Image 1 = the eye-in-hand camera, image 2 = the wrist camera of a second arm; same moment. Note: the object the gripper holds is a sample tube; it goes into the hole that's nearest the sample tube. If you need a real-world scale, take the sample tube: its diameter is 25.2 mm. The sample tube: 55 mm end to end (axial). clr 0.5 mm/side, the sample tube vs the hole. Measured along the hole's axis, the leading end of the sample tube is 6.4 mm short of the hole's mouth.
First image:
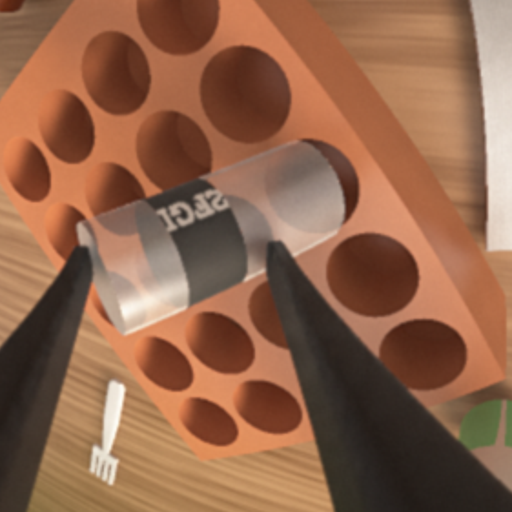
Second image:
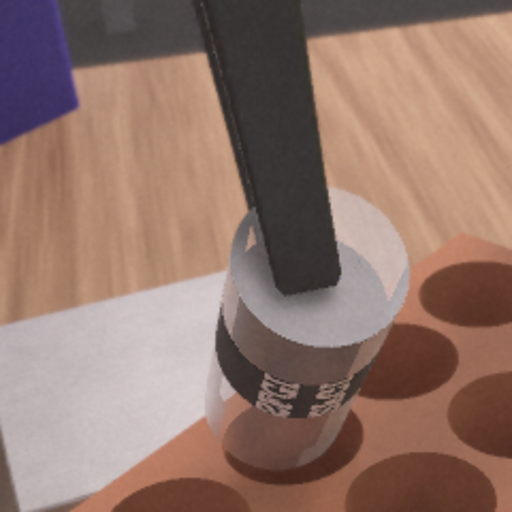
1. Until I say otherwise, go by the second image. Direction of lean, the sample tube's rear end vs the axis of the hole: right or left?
Right

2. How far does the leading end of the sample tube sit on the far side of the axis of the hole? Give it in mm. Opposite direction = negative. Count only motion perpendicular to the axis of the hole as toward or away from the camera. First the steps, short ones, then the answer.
The second image: tip at [274, 405], hole at [293, 437]
The first image: tip at [312, 188], hole at [311, 187]
Let g be the gap along the axis, d the offset away from the second image's camera, and s the offset to the right in the second image
s ≈ -2.6 mm
In the second image it looks 6.2 mm out along the axis: 0.78 g + 0.63 d = 6.2
In the first image it looks 0.3 mm across the axis (right is positive): 0.86 d + 0.51 s = 0.3
Solving: g = 6.4 mm, d = 1.9 mm
So: 1.9

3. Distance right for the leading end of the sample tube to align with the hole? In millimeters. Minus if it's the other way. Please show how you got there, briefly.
Tip at [274, 405], hole at [293, 437]
Gap along the axis ≈ 6.4 mm
Pushed straight in, it lands at [277, 433]
Its miss has a component of 14.3 px left
Scale that way ≈ 5.46 px/mm
Offset = 14.3 / 5.46 = 2.6 mm
So: 2.6

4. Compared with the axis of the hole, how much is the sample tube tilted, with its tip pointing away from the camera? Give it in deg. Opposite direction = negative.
33
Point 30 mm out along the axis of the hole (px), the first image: [269, 238]
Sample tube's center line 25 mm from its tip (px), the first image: [226, 227]
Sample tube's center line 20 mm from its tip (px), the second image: [288, 362]
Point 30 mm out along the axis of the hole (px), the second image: [274, 299]
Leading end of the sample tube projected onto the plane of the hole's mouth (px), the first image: [319, 179]
